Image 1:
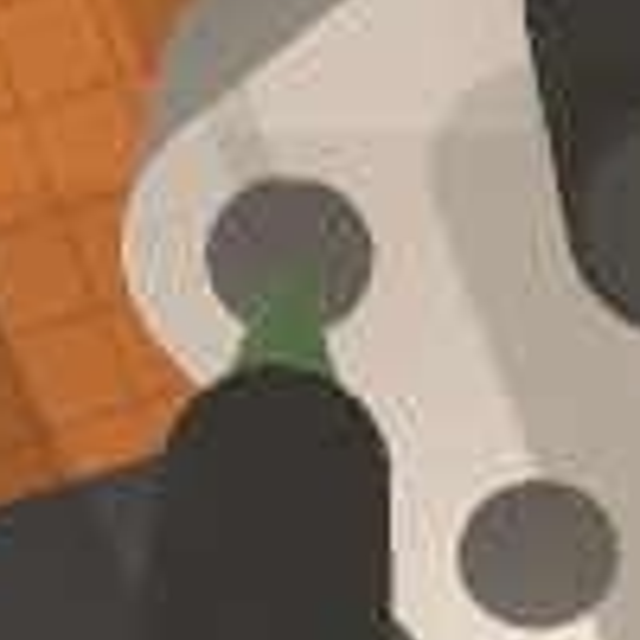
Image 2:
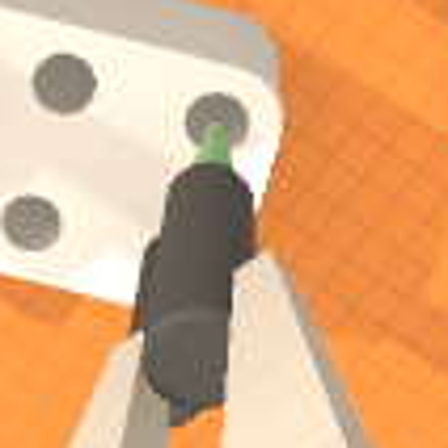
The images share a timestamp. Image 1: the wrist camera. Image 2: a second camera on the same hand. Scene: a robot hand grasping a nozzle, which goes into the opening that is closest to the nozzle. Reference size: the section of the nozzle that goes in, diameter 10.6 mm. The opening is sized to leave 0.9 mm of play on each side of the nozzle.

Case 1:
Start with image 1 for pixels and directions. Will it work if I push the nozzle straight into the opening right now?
Yes. It's lined up and straight, so push it straight in.
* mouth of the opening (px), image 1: (290, 257)
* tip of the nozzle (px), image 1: (290, 270)
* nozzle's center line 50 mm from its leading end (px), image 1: (271, 524)
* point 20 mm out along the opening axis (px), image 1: (283, 344)
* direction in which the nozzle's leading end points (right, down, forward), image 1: [0.01, -0.43, 0.91]
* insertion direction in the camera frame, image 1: [0.01, -0.43, 0.90]
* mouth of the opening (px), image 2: (217, 123)
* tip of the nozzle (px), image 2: (215, 125)
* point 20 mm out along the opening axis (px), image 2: (214, 156)
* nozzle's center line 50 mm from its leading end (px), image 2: (208, 222)
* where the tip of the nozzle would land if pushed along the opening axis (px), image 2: (215, 122)
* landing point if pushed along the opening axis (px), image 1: (291, 261)
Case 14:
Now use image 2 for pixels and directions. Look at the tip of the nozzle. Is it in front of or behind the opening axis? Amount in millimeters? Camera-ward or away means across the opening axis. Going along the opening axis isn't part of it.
in front, 0.2 mm
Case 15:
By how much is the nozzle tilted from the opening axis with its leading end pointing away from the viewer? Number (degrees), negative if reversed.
0
